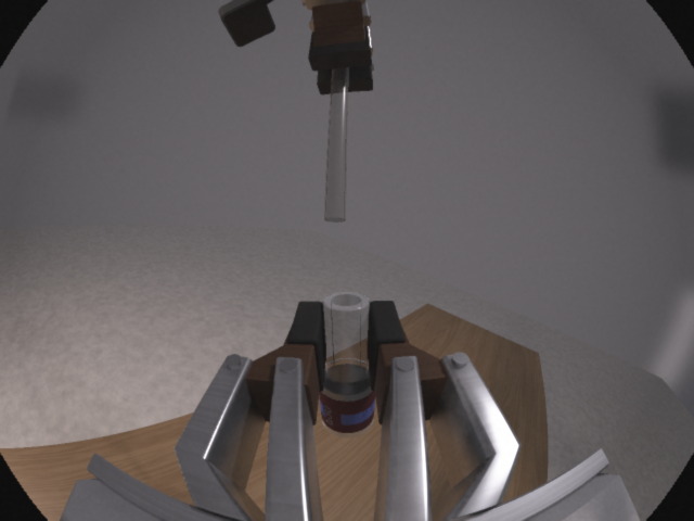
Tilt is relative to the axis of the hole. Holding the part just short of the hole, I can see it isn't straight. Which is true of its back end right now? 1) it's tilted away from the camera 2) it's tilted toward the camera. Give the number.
1
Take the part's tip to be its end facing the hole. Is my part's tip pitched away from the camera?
No.
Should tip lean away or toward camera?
away
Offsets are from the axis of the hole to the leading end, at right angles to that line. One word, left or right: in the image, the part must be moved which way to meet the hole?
right
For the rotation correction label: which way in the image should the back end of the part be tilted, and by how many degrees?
Left, 2°
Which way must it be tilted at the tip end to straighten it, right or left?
right
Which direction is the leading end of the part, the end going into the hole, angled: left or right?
left
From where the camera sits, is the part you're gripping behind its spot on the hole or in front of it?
Behind
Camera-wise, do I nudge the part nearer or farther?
nearer
